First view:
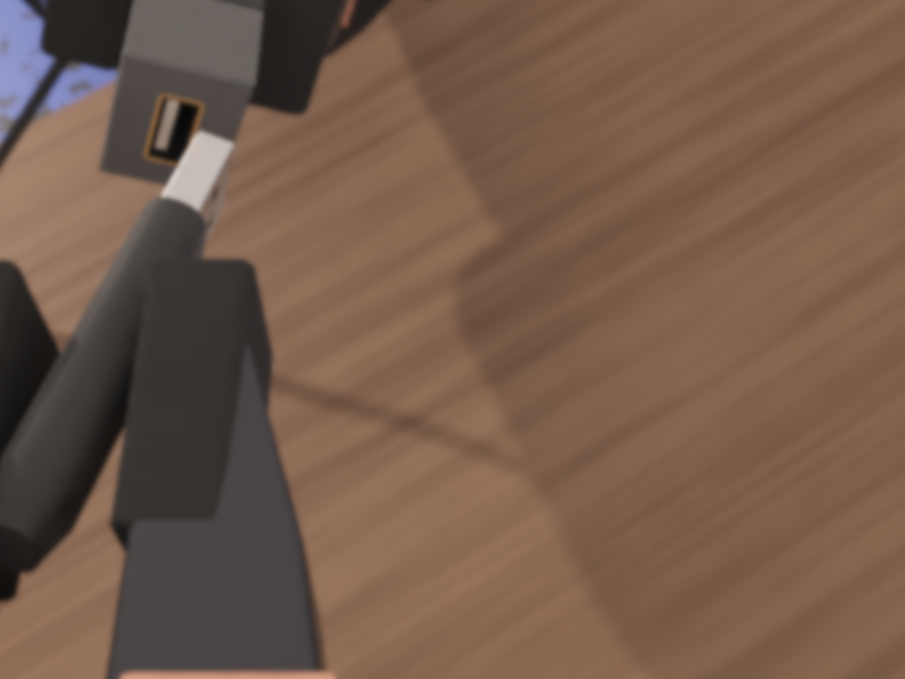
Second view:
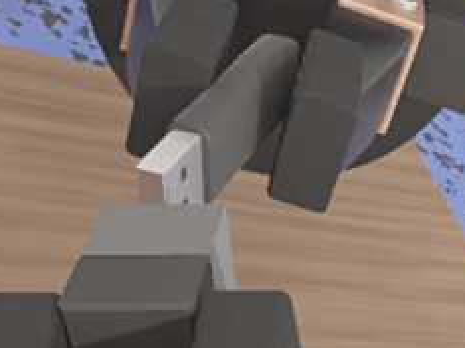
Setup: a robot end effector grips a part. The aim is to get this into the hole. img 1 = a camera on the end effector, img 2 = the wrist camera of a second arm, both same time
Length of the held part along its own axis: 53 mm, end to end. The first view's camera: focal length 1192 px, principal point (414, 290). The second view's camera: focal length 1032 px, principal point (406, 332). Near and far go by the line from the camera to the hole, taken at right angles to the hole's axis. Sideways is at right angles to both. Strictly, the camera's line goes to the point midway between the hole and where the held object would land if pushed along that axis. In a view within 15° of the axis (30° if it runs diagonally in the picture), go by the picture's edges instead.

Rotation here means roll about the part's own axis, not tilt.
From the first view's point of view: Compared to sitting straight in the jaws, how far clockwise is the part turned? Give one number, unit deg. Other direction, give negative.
15
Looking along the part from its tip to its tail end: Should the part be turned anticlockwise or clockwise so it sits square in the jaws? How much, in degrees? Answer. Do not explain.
15 degrees clockwise
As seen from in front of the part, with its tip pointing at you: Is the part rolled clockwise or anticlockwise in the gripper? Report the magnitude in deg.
15 degrees anticlockwise
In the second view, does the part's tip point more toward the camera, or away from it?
toward
